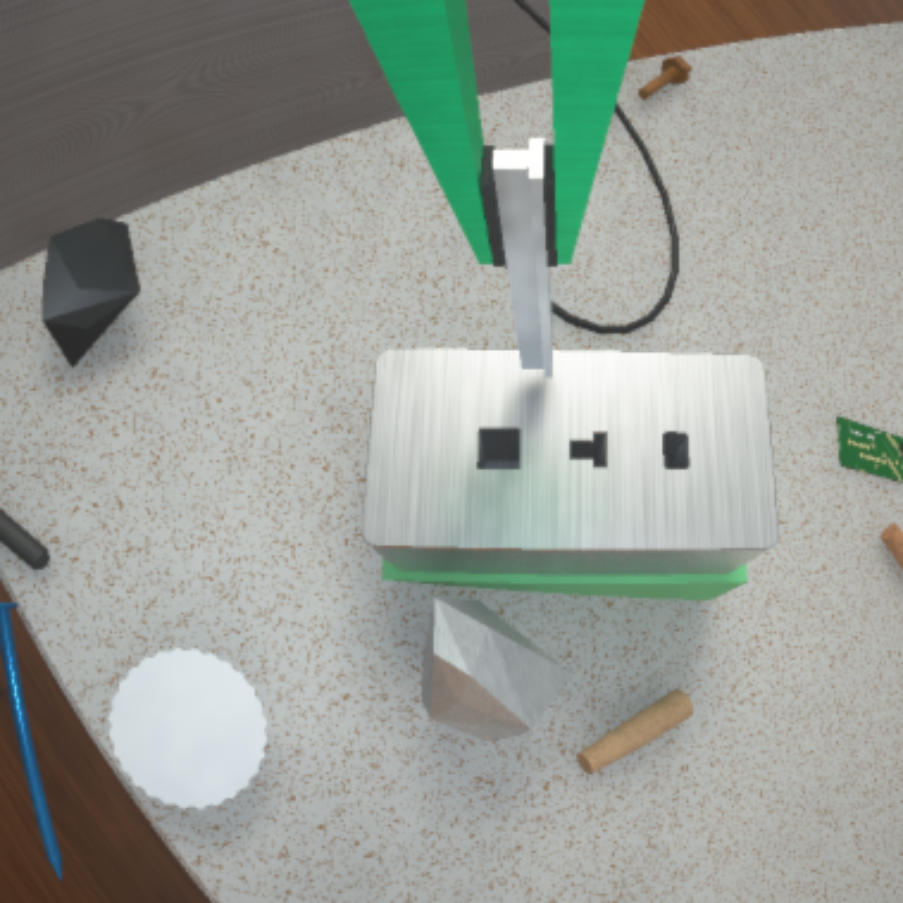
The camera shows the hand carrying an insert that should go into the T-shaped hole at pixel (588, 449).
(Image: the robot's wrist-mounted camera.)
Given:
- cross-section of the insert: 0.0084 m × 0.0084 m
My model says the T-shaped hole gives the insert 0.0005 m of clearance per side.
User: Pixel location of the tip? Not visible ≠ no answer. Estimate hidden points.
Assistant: [537, 363]

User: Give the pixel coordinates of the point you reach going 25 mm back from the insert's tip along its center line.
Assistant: [533, 320]

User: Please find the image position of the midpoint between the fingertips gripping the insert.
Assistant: [526, 249]

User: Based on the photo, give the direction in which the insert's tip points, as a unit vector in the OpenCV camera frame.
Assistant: [0.00, 0.33, 0.94]

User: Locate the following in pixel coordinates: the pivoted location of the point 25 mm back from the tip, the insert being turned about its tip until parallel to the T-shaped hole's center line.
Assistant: [537, 320]

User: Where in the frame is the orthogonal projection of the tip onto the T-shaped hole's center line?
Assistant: [589, 442]

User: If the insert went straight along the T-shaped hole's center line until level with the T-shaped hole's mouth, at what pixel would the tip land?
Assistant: [537, 372]

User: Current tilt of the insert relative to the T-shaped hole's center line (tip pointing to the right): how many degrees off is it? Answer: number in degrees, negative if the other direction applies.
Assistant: 2.4

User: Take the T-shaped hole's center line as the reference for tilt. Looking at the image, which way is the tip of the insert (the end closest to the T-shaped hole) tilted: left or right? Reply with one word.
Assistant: right

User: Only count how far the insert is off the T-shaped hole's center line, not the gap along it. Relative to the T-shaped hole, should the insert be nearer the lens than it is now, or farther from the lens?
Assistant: Nearer

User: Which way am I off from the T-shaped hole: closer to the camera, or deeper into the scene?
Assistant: Deeper into the scene.

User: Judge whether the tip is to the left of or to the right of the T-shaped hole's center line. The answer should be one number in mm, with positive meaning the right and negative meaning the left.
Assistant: -15.6

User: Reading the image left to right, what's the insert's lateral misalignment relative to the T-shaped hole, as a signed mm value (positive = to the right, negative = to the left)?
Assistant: -15.6 mm

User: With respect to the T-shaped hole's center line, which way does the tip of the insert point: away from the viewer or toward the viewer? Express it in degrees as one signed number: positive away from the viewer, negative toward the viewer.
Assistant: 0.3

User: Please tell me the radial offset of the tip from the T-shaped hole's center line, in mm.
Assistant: 26.0
